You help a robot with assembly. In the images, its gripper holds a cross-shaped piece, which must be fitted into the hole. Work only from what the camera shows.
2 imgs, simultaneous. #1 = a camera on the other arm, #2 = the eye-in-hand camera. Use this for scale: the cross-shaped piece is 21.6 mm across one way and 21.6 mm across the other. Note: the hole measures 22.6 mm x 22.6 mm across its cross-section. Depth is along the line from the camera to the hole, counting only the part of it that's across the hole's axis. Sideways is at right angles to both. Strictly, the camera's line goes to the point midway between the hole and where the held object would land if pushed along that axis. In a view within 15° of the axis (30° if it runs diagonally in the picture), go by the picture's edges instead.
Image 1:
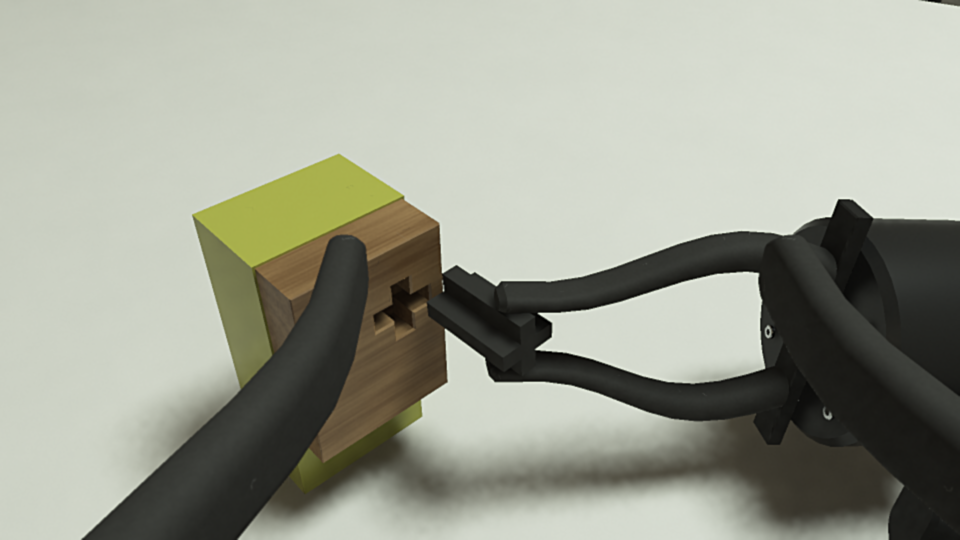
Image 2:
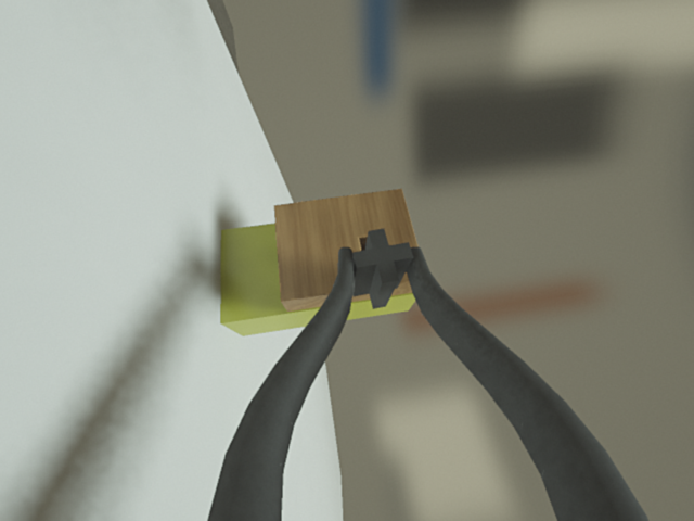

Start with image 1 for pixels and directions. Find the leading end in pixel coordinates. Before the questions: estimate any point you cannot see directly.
[451, 293]
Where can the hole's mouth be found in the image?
[403, 308]
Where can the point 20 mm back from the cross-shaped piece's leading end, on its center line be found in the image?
[492, 321]
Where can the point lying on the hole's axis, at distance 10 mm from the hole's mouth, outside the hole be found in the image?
[422, 323]
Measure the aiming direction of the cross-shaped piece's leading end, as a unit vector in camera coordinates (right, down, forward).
[-0.68, -0.44, 0.59]
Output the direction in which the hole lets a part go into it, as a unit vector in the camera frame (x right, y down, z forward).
[-0.67, -0.45, 0.59]
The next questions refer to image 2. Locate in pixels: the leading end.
[373, 286]
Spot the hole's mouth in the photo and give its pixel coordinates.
[369, 255]
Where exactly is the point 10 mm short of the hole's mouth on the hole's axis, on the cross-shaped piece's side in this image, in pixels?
[371, 246]
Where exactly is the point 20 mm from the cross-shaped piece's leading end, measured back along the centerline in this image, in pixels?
[378, 271]
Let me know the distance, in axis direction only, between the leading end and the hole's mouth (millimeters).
3.5
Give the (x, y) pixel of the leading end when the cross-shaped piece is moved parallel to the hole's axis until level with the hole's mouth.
[373, 288]
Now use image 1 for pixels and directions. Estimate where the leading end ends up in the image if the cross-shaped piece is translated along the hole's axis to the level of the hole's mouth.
[445, 288]
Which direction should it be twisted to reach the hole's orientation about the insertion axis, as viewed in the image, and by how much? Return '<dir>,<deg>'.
clockwise,3
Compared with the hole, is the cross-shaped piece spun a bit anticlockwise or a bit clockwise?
anticlockwise
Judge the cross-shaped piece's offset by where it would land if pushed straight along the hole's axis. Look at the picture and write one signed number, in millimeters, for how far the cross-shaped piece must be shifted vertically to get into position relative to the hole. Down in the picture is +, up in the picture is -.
+13.6 mm
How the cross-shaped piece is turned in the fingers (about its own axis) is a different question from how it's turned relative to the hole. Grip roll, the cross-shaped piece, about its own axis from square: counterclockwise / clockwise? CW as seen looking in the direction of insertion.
counterclockwise
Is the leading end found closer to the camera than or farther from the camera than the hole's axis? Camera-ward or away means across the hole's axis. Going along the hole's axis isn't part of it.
farther
